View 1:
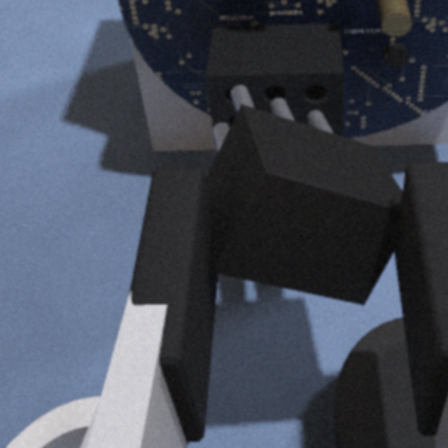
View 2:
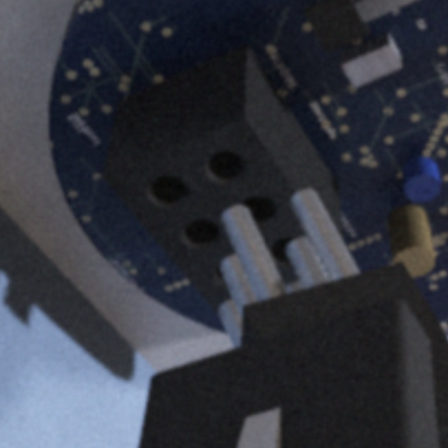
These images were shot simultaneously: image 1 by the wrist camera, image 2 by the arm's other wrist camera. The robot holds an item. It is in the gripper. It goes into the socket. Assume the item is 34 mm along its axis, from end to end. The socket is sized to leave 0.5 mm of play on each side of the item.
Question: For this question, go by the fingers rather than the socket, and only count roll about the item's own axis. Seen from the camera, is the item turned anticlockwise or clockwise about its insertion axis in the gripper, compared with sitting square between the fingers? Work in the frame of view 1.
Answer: Clockwise

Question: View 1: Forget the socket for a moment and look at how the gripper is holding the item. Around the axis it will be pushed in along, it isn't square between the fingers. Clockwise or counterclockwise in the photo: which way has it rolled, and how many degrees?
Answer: clockwise, 28 degrees

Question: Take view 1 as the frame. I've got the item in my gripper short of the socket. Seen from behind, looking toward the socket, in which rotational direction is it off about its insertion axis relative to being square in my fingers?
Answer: Clockwise

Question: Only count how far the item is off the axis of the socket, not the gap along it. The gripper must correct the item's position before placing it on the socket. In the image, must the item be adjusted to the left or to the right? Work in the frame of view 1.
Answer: To the right

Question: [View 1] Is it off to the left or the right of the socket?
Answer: left

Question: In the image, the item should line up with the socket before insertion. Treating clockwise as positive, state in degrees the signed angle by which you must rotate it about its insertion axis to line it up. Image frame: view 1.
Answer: -30°

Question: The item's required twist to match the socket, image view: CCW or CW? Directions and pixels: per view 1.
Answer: CCW

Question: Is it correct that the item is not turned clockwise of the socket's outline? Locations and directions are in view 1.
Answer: No

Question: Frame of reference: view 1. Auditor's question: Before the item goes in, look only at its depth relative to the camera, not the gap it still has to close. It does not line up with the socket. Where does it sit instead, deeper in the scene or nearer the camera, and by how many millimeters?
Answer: Nearer the camera, 6 mm

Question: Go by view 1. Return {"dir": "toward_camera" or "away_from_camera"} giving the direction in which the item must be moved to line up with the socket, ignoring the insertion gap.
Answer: {"dir": "away_from_camera"}

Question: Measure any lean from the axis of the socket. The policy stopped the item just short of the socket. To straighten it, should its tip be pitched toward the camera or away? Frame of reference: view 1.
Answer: Its tip should be pitched toward the camera.

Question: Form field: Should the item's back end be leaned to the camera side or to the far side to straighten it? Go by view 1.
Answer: The back end should be leaned 16° to the far side.

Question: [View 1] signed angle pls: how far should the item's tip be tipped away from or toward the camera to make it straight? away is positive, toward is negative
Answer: -16°

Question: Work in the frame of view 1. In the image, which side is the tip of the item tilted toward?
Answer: Left

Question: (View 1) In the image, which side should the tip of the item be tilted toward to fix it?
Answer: Right

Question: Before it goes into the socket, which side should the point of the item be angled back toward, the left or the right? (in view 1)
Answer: It should be angled back toward the right.
